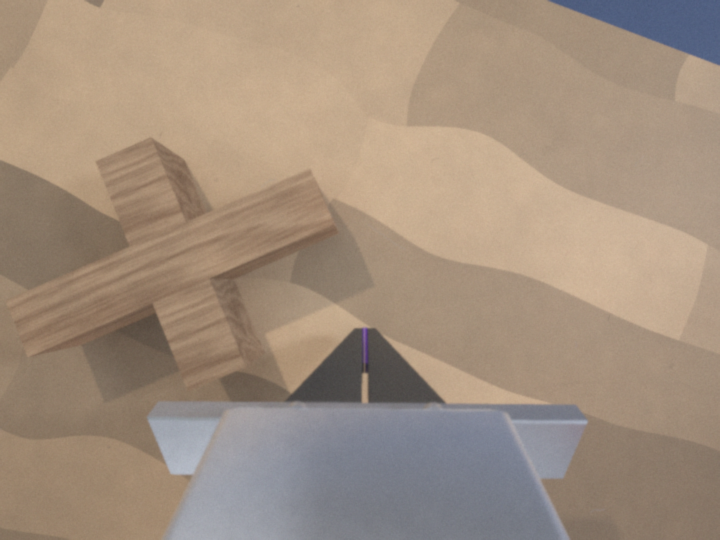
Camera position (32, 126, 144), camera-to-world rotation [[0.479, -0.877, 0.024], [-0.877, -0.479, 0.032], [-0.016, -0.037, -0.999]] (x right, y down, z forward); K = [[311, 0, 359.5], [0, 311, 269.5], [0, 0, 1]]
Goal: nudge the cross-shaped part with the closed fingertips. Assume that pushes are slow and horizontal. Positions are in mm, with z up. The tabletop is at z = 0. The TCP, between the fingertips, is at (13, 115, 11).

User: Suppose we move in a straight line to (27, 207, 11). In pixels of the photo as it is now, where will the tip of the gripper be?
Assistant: (194, 202)

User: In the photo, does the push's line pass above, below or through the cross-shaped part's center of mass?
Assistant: Above it

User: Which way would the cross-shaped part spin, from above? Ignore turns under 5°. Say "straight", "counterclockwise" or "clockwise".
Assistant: counterclockwise
